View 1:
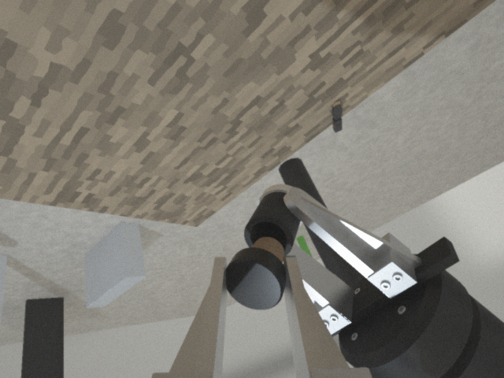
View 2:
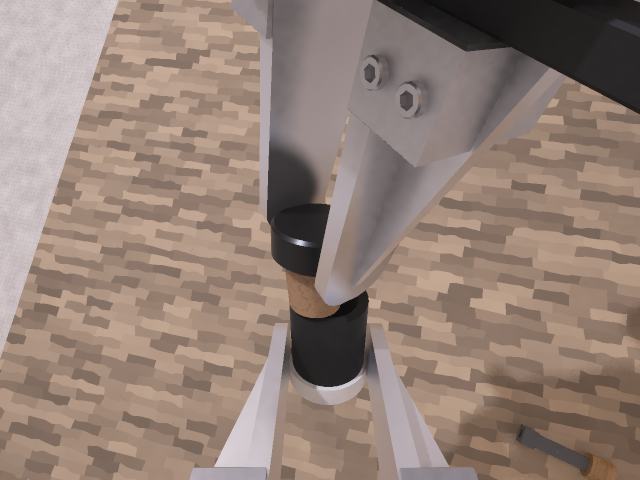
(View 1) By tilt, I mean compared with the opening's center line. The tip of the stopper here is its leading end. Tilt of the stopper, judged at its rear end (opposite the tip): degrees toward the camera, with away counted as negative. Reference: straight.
3.4°
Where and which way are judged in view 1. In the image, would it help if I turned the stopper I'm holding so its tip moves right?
No
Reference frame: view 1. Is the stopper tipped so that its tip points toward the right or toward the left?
Its tip points toward the right.
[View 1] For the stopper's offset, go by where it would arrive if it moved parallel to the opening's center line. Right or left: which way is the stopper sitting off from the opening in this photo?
right
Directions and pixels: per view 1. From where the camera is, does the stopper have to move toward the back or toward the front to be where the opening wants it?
front
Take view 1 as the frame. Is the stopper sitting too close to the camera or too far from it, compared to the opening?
Too far
